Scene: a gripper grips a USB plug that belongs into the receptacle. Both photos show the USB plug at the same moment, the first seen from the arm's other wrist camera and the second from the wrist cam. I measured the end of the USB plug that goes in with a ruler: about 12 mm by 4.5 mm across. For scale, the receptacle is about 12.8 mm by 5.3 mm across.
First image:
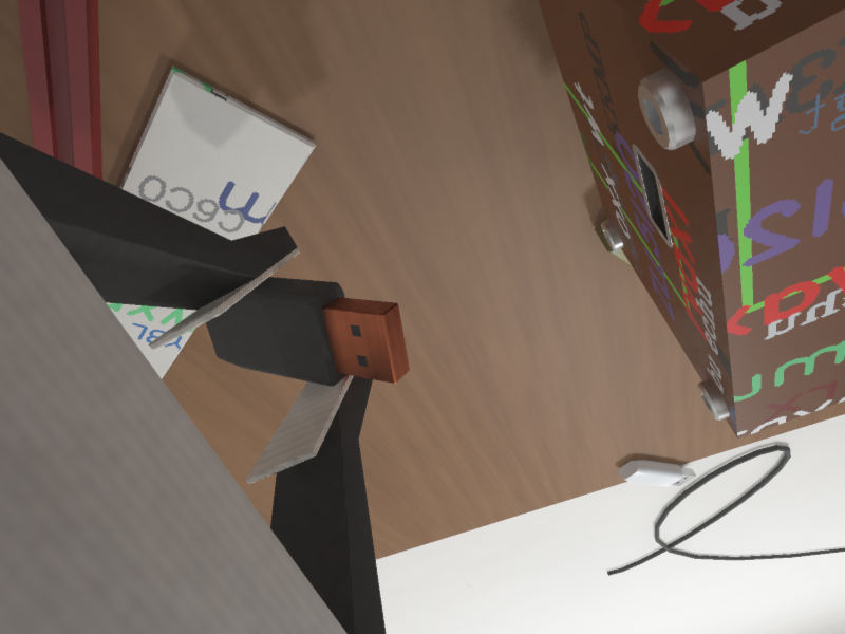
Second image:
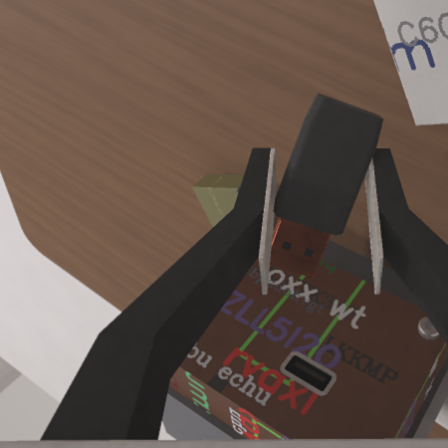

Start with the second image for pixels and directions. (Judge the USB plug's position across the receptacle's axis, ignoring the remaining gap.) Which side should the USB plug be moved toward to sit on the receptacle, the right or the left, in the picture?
right
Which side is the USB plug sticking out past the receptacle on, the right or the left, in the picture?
left
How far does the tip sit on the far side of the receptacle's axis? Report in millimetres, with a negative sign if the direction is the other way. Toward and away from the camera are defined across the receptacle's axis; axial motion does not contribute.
3
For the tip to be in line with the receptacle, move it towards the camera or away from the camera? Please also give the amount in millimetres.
3 mm towards
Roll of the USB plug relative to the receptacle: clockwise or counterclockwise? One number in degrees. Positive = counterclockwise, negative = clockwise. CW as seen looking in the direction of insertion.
33
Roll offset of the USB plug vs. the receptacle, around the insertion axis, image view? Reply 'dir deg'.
ccw 33
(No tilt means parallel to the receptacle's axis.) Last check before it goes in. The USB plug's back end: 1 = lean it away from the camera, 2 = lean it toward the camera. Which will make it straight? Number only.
2
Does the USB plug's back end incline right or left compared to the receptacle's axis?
right
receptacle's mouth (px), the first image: [653, 198]
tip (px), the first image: [397, 343]
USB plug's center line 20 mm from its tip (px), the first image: [300, 330]
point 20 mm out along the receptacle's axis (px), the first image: [512, 265]
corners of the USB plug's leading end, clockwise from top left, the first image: [382, 314], [398, 302], [410, 370], [395, 384]
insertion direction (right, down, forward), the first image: [0.88, -0.42, -0.24]
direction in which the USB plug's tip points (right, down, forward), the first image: [0.85, 0.09, -0.52]
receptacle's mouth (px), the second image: [308, 372]
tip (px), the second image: [288, 267]
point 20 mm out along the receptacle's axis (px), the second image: [307, 329]
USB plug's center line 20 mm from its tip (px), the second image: [318, 189]
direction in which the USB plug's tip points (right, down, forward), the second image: [-0.35, 0.92, 0.17]
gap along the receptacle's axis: 41 mm
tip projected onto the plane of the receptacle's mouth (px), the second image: [293, 365]
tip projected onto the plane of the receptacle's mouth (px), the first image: [658, 221]
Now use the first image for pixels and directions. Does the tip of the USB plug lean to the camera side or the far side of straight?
It leans to the camera side, by 21°.
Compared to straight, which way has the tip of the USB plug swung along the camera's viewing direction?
Toward the camera
